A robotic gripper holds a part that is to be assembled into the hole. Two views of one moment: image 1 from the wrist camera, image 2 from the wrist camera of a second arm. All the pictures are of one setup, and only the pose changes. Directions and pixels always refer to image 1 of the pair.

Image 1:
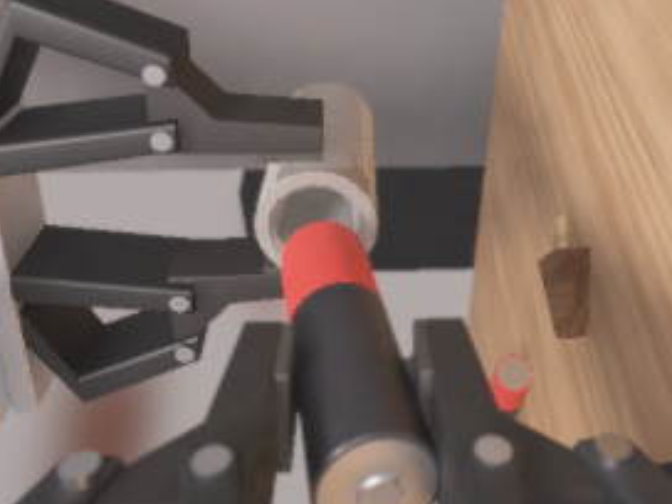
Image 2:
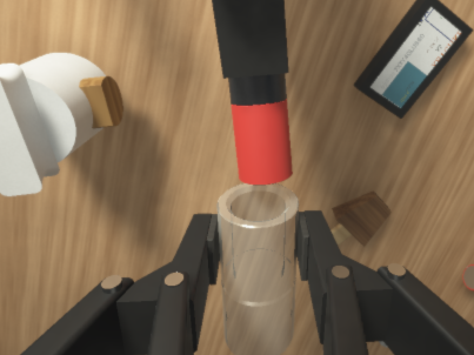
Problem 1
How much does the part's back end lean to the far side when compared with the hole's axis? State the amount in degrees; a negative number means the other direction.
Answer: -6

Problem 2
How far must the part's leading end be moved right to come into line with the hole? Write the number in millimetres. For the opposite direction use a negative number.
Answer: -2

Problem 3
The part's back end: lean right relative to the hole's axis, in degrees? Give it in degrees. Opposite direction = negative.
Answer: +8

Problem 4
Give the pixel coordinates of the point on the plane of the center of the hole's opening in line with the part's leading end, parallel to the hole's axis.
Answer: [324, 236]

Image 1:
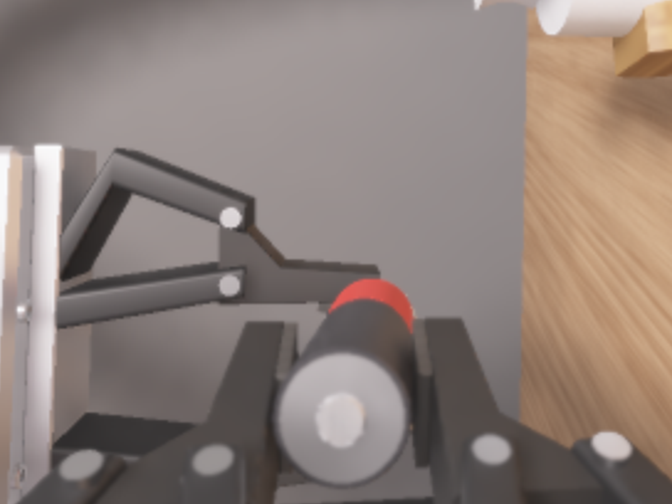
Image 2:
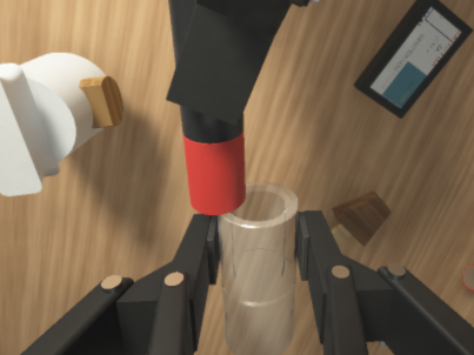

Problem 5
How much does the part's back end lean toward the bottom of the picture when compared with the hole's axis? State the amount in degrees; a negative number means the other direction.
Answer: 0

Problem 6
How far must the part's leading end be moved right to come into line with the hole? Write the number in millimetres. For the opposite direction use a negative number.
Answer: +1

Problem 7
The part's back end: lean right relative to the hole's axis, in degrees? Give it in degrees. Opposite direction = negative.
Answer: -5

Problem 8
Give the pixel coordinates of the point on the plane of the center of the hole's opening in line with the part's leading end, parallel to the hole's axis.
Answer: [372, 318]
